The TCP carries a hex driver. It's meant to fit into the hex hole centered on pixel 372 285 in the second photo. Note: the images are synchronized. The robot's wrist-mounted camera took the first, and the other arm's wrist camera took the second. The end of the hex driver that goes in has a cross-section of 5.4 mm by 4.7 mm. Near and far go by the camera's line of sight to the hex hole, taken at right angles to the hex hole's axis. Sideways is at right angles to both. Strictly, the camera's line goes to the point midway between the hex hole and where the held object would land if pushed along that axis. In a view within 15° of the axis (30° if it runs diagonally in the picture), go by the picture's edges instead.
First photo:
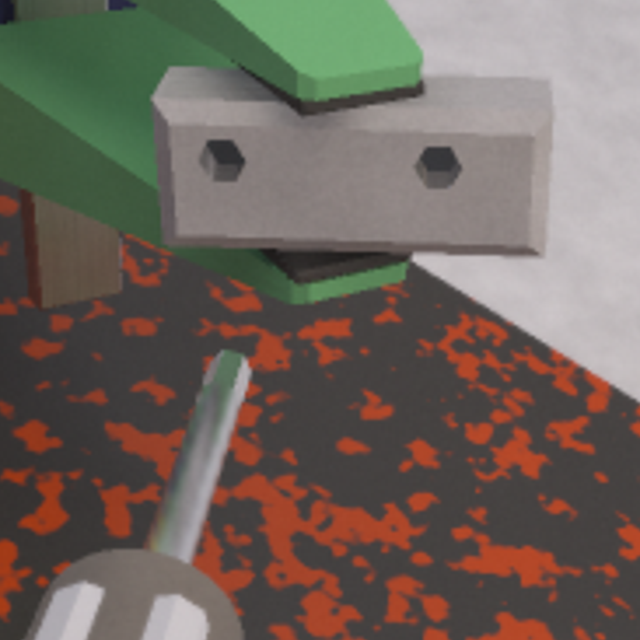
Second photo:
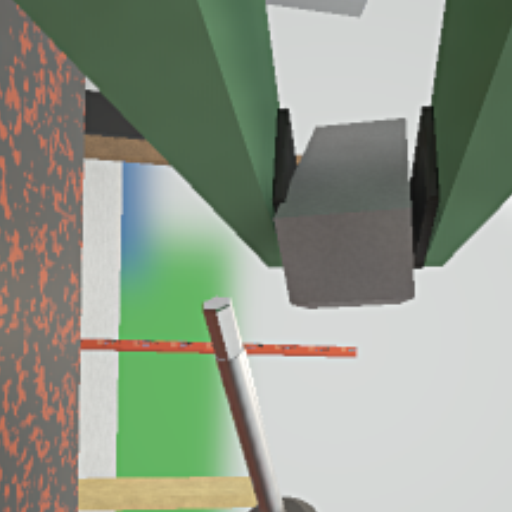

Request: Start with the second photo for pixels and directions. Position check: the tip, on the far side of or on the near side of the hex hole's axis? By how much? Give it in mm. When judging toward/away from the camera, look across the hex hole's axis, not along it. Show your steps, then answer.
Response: The second photo: tip at [216, 303], hex hole at [372, 285]
The first photo: tip at [230, 366], hex hole at [221, 161]
Let g be the gap along the axis, d the offset away from the second photo's camera, and s the offset to the right in the second photo
s ≈ -25.7 mm
In the second photo it looks 0.3 mm out along the axis: 0.87 g - 0.48 d - 0.08 s = 0.3
In the first photo it looks 10.9 mm across the axis (right is positive): 0.98 d - 0.19 s = 10.9
Solving: g = 1.4 mm, d = 6.1 mm
Final answer: 6.1 mm to the far side
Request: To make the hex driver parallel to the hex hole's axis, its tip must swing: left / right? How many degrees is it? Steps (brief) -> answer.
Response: Tip at [216, 303]
50 mm back along its center line: [269, 500]
If it were straight, that would be at [270, 498]
The difference has a component of 0.7 px left
At about 4.63 px/mm, that's 0.7 / 4.63 = 0.2 mm
Its tail end leans asin(0.2 / 50) = 0° that way
Final answer: 0°
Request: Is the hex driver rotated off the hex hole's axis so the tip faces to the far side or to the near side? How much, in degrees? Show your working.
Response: Tip at [216, 303]
50 mm back along its center line: [269, 500]
If it were straight, that would be at [270, 498]
The difference has a component of 2.1 px to the near side
At about 3.58 px/mm, that's 2.1 / 3.58 = 0.6 mm
Its tail end leans asin(0.6 / 50) = 1° that way, so its tip points to the far side
Final answer: 1° to the far side
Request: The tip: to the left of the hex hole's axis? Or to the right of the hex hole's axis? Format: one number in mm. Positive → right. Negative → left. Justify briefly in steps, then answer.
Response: Tip at [216, 303], hex hole at [372, 285]
Gap along the axis ≈ 1.5 mm
Pushed straight in, it lands at [214, 295]
Its miss has a component of 157.5 px left
Scale that way ≈ 6.13 px/mm
Offset = 157.5 / 6.13 = 25.7 mm
Final answer: -25.7
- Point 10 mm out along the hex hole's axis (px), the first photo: [210, 189]
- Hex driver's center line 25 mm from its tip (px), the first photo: [199, 460]
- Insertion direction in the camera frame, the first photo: [0.01, -0.56, 0.83]
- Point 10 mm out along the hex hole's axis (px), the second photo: [377, 336]
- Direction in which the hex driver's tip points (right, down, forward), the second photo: [-0.11, -0.83, -0.55]
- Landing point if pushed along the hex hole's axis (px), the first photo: [232, 361]
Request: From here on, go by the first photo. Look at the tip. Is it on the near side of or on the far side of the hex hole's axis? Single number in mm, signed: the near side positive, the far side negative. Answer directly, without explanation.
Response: -24.7
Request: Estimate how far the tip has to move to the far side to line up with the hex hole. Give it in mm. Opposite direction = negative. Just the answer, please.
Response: -24.7
